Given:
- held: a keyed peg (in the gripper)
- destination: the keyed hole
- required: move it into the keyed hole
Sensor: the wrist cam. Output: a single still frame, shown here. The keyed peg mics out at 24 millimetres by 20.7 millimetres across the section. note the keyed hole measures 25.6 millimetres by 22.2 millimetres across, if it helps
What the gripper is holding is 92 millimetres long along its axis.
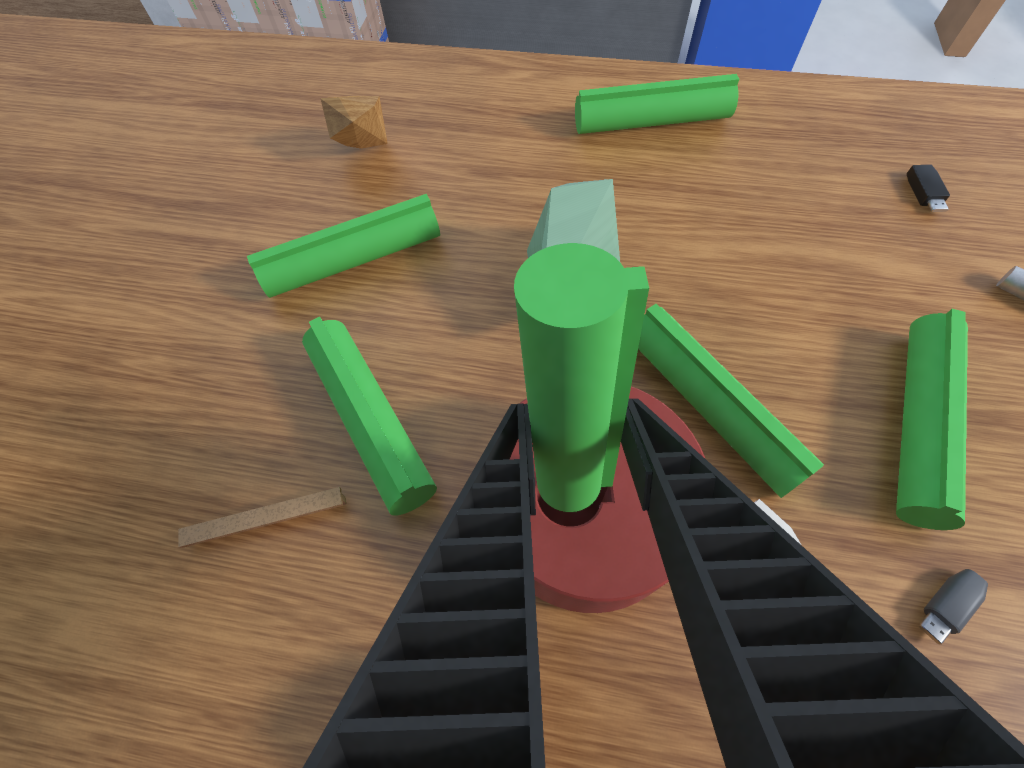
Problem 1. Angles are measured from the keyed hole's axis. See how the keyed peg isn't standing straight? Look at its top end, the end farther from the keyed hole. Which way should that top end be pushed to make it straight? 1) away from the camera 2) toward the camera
2
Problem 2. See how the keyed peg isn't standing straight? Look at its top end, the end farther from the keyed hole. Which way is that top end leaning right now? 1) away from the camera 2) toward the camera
1
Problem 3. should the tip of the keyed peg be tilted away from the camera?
yes
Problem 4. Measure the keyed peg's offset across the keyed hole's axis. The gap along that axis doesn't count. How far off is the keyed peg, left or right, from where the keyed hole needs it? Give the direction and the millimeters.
0.9 mm left
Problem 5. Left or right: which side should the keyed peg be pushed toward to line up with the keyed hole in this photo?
right
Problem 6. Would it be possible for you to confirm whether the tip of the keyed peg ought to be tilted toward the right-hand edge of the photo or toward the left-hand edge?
It ought to be tilted toward the left-hand edge.
